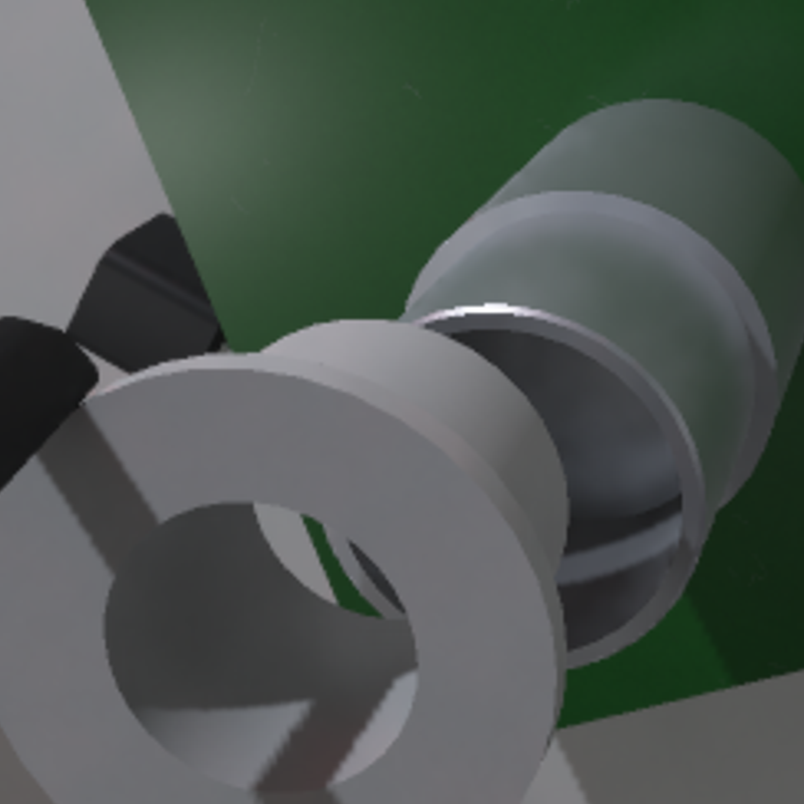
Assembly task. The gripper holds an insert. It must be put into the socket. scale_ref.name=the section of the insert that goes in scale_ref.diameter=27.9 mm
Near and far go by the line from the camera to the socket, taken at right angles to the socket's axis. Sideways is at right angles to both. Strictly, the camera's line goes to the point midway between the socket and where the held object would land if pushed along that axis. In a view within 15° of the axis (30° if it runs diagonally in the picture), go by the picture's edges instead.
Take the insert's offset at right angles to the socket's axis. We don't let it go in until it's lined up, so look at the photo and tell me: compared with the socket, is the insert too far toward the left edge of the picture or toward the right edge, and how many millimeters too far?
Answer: Toward the left edge, 7.6 mm
